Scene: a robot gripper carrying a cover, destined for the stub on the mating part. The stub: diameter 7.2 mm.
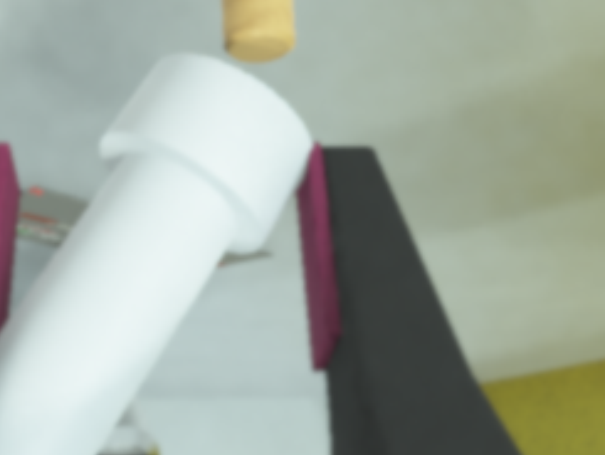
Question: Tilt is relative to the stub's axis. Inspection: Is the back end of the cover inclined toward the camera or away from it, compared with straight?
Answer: The back end is inclined 10.9° toward the camera.
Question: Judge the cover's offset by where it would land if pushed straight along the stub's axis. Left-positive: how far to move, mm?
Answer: -3 mm
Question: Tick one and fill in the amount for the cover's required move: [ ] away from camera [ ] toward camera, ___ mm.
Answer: Toward camera, 4 mm
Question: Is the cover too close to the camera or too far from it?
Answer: Too far
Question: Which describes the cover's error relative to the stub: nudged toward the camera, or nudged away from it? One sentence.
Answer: It's nudged away from the camera.
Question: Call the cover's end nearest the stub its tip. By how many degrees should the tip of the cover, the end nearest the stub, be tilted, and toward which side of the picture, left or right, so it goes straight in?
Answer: 32.0° to the left
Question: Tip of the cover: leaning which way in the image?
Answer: Right
